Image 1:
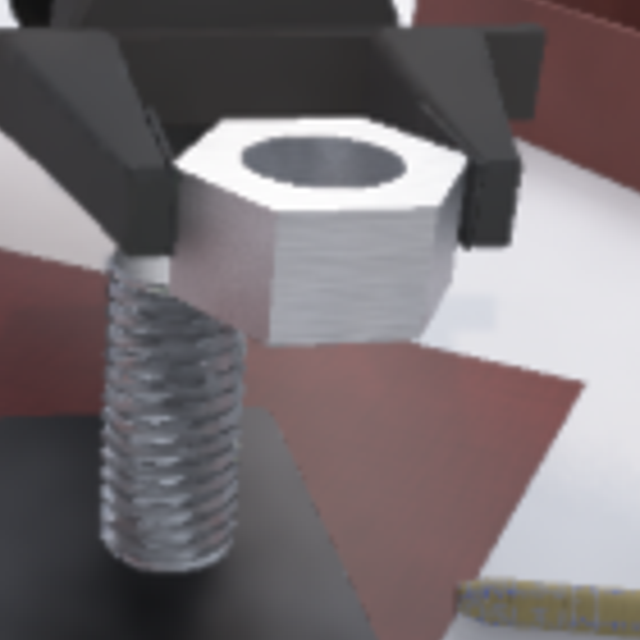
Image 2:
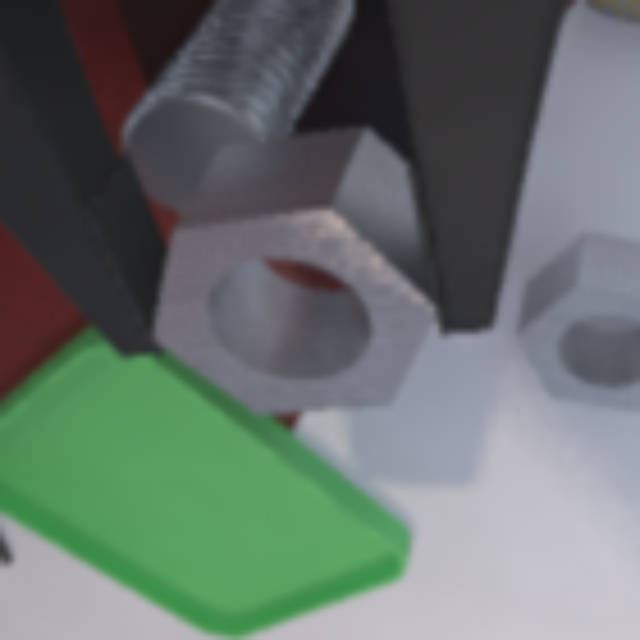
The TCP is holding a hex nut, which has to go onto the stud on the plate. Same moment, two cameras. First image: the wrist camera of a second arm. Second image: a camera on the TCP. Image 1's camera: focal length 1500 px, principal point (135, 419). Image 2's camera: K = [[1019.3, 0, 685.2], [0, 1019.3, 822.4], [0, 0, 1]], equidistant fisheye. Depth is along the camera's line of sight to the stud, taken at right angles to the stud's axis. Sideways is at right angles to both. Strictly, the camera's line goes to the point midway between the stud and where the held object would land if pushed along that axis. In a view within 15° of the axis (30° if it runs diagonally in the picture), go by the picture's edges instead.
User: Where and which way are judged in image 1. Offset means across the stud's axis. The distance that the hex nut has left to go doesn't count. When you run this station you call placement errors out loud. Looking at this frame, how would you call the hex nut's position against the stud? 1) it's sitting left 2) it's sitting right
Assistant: 2

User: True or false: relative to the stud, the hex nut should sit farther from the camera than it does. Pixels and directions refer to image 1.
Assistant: True

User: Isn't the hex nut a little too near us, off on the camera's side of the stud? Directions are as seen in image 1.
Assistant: Yes
